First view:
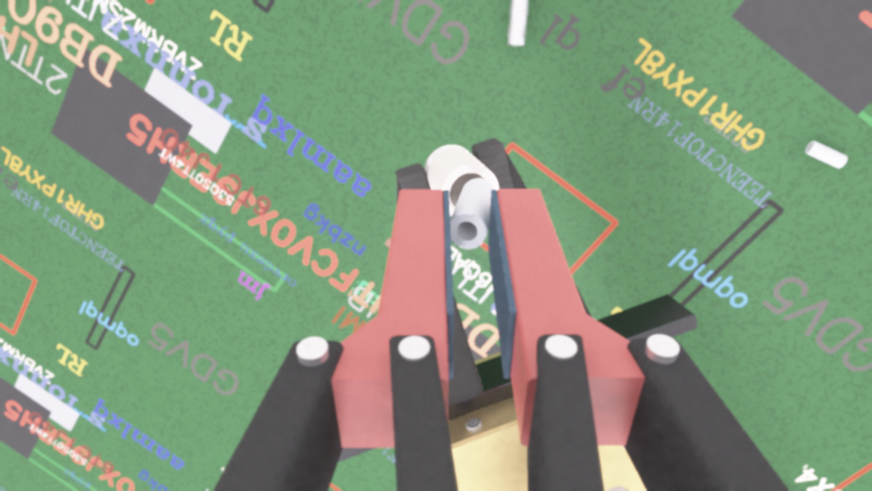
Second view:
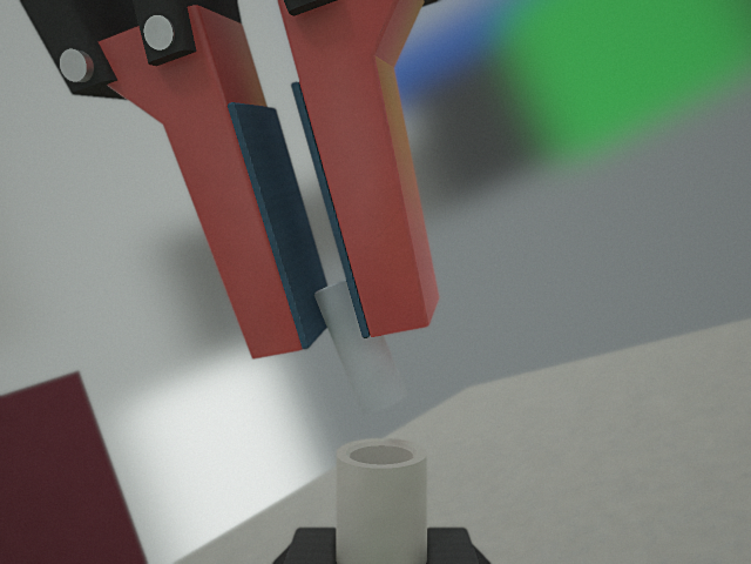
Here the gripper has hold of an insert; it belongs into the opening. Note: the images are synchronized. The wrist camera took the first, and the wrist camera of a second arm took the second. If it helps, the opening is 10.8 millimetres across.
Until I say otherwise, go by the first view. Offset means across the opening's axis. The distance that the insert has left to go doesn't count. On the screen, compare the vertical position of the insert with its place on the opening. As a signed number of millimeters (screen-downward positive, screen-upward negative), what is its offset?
-2 mm
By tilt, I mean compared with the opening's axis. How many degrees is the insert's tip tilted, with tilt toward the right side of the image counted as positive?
22°
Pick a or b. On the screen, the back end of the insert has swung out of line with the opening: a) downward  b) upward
a
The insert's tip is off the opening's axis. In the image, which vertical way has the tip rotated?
Up
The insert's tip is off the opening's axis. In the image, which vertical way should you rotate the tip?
Down
